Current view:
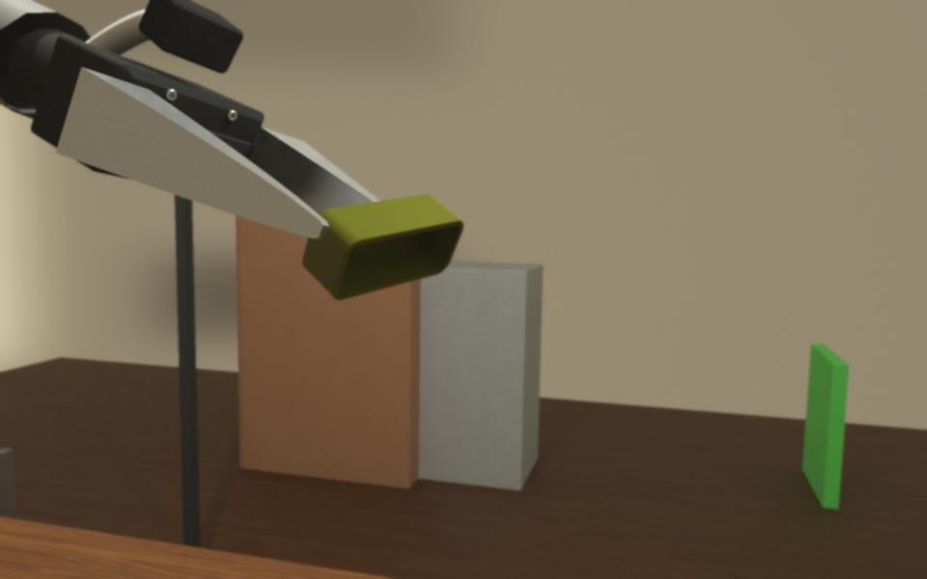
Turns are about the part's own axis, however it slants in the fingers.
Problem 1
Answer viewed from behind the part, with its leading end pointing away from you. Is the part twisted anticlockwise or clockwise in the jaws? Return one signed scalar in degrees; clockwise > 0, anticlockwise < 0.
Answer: +19

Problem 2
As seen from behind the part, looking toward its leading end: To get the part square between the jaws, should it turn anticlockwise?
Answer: yes

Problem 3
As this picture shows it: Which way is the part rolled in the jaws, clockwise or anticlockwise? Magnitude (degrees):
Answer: 19° anticlockwise

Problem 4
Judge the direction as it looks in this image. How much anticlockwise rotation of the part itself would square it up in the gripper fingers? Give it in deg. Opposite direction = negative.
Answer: -19
